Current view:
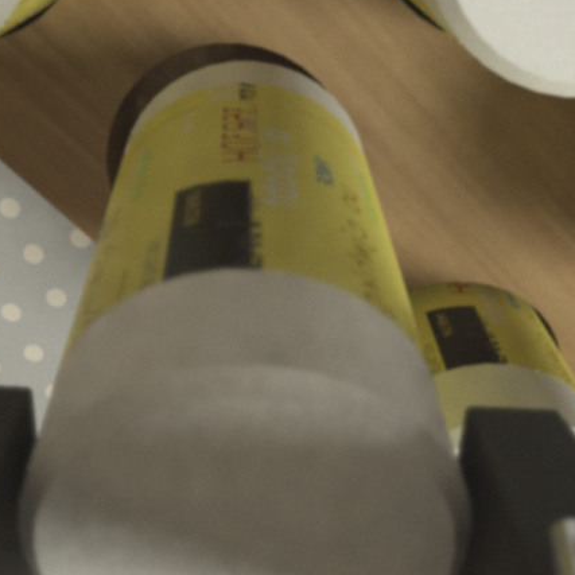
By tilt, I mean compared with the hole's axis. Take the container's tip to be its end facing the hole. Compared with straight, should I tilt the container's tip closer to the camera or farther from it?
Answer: Farther from the camera.
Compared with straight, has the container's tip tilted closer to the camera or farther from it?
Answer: Closer to the camera.
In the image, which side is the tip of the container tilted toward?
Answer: Left
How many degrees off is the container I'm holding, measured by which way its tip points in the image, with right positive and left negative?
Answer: -2.0°
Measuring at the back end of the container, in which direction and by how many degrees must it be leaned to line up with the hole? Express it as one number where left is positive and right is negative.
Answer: +2.0°
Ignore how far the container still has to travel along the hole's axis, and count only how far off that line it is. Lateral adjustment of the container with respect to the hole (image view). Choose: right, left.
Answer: Left
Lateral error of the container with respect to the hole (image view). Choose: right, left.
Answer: Right
